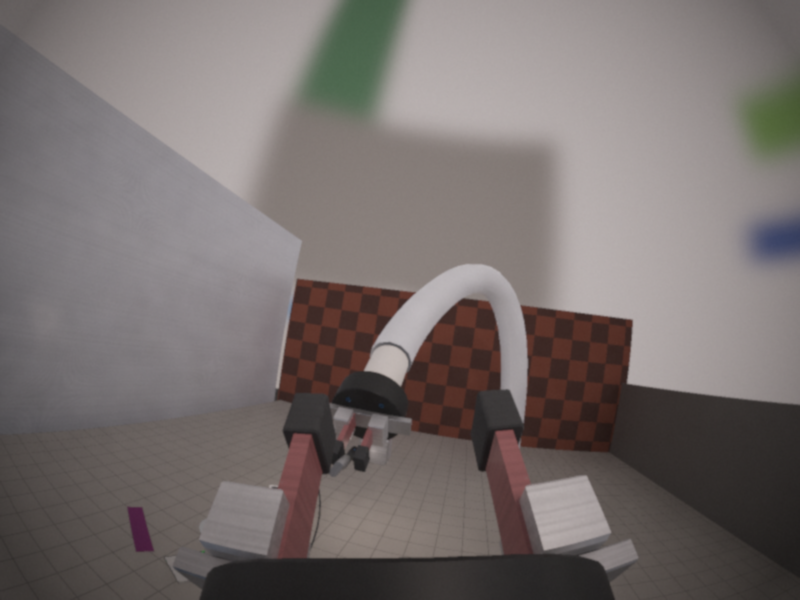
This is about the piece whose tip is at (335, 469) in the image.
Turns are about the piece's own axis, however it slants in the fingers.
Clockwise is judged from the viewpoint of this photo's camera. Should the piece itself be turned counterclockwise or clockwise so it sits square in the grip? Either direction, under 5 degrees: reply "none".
Counterclockwise

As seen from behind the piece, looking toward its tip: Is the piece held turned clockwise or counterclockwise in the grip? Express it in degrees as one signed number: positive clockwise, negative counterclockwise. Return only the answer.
-27.8

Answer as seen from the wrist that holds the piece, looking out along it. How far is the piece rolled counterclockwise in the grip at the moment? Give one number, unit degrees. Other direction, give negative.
27.8
